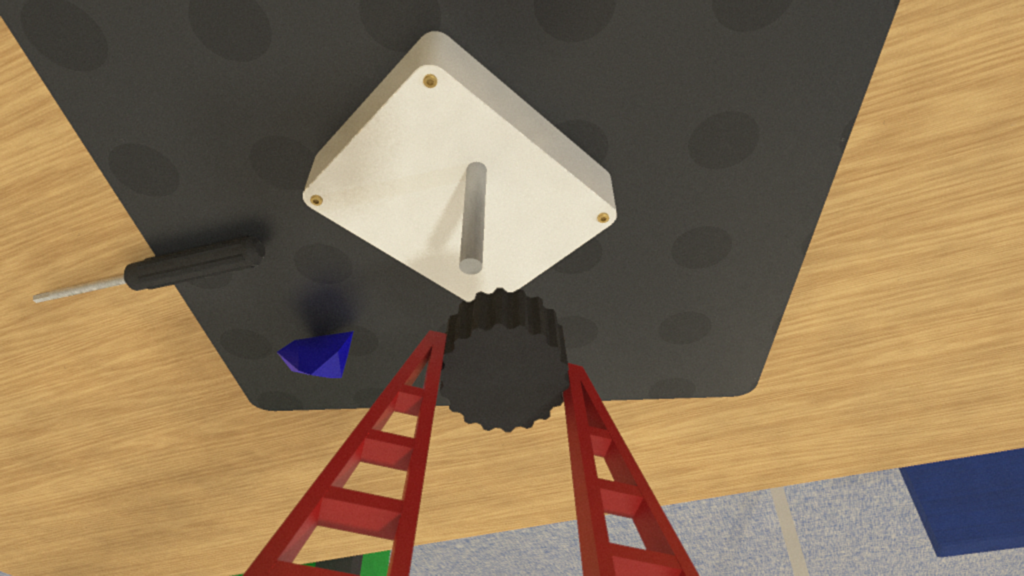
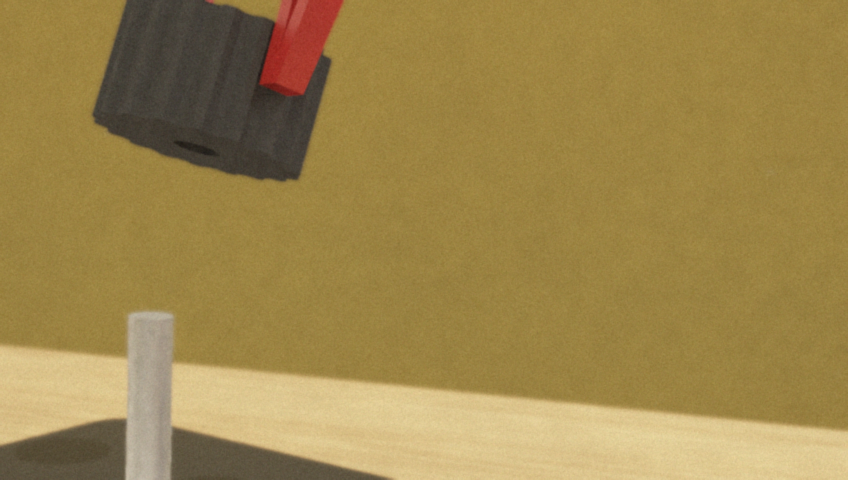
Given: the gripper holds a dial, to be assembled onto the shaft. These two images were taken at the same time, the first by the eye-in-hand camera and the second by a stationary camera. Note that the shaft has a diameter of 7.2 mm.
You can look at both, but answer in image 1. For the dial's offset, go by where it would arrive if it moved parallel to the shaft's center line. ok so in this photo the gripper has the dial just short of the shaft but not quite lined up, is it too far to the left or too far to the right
too far to the right
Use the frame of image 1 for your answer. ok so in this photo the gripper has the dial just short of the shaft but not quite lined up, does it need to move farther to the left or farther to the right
farther to the left
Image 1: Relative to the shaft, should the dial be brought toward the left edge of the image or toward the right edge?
It should be brought toward the left edge.
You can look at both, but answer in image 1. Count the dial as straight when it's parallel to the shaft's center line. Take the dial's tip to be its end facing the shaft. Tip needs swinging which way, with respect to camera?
Toward the camera.
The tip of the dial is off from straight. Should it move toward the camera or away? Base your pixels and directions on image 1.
toward
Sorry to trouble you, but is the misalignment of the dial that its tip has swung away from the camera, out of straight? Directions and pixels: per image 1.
Yes
